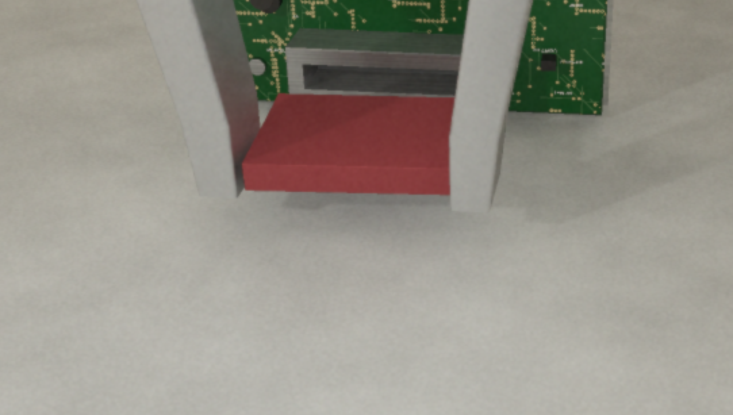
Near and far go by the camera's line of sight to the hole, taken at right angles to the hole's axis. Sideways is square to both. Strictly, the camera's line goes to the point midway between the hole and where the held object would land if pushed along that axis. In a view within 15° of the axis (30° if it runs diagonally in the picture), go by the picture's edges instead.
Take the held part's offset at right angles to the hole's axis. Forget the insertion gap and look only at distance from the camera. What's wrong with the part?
Too far from the camera.
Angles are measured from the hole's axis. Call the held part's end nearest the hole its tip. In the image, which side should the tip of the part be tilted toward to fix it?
Right
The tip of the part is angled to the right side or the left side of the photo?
It is angled to the left side.
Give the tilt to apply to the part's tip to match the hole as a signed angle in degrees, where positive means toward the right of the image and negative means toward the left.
+3°
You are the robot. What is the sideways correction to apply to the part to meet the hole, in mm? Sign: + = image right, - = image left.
+1.0 mm
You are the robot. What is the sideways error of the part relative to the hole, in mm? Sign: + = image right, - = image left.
-1.0 mm
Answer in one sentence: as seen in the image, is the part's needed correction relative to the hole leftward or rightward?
Its needed correction is rightward.
